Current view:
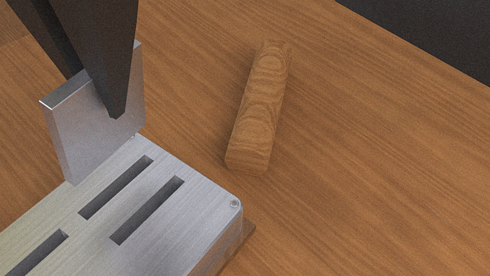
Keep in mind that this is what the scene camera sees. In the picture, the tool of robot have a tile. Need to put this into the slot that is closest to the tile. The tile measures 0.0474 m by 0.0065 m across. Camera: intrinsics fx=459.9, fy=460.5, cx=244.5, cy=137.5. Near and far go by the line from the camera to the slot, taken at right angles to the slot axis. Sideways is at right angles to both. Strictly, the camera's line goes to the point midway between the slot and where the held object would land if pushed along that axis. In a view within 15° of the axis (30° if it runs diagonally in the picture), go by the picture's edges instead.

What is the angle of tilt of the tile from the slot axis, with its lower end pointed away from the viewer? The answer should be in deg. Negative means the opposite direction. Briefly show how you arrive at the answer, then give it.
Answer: If it were straight, the tile would be seen about 41° from end-on
It's seen about 35° from end-on
Its upper end leans 41 - 35 = 6° toward the viewer, so its lower end points away from the viewer
Final answer: 6

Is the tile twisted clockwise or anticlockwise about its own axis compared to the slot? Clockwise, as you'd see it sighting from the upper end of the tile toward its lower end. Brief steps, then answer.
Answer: Across its lower end, its midline runs from (70, 183) to (140, 121)
Matched to the slot, that would run from (68, 182) to (142, 122)
So it's rolled about 3° anticlockwise
Final answer: Anticlockwise

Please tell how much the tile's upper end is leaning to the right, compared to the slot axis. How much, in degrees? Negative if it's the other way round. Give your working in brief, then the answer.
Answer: Lower end at (107, 150)
30 mm back along its center line: (100, 111)
If it were straight, that would be at (95, 107)
The difference has a component of 4.1 px to the right
At about 2.4 px/mm, that's 4.1 / 2.4 = 1.7 mm
Its upper end leans asin(1.7 / 30) = 3° that way, so its lower end points to the left
Final answer: 3
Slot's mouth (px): (117, 185)
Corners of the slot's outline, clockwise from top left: (77, 212), (144, 154), (154, 160), (87, 220)
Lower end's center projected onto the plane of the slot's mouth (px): (117, 185)
